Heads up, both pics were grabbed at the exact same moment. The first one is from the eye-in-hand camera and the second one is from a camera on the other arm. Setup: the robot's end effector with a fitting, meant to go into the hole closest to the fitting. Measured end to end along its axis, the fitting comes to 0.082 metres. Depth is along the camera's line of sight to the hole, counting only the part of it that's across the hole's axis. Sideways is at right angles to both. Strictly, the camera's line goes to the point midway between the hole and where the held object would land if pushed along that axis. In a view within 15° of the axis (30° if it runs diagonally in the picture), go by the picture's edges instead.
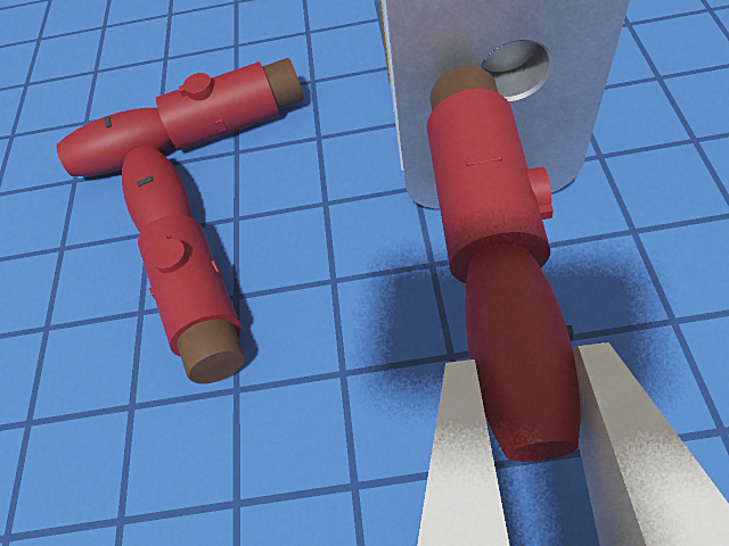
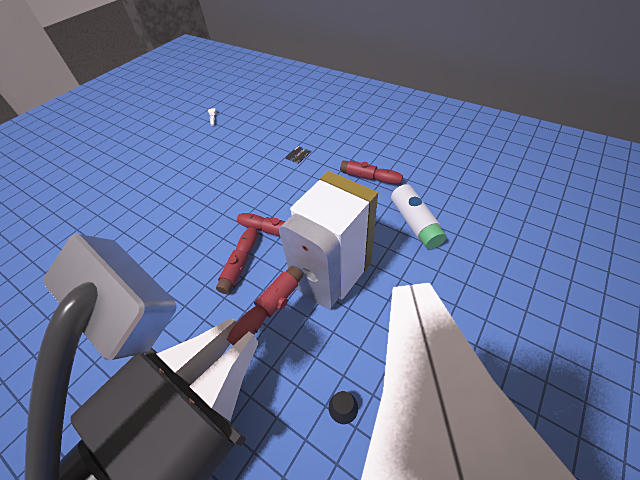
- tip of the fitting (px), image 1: (462, 91)
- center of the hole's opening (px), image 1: (514, 72)
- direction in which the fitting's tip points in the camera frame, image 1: [-0.06, -0.85, 0.52]
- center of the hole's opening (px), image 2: (309, 275)
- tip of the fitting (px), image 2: (297, 271)
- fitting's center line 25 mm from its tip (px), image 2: (278, 291)
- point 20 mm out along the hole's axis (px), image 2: (295, 291)
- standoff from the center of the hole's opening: 2.8 mm
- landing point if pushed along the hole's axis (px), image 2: (298, 269)
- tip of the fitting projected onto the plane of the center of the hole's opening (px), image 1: (460, 83)
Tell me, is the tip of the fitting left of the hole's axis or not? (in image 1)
yes
